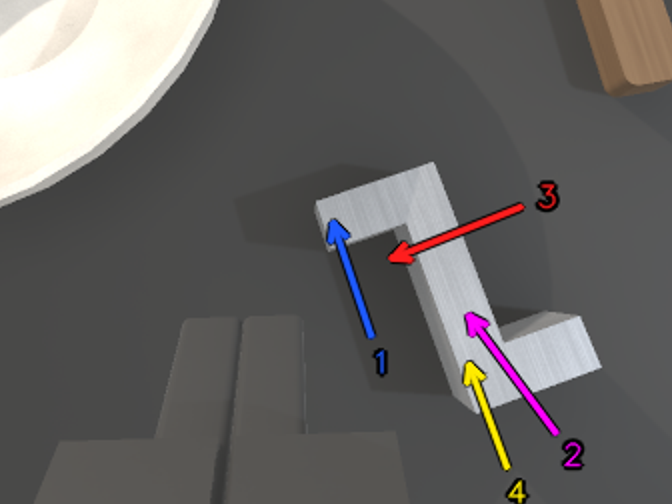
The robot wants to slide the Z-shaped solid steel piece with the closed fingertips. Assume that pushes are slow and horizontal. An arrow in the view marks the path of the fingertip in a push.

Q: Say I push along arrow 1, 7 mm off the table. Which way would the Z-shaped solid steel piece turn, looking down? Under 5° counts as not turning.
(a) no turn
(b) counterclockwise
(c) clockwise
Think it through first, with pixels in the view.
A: The push goes from (371, 335) to (333, 223).
In the view, it goes mostly up.
The center of mass is at (443, 281). Projected to the push's height, it's at (438, 281).
The push's line passes left of the center of mass.
Pushing up, left of the center of mass, turns it clockwise.
Answer: c
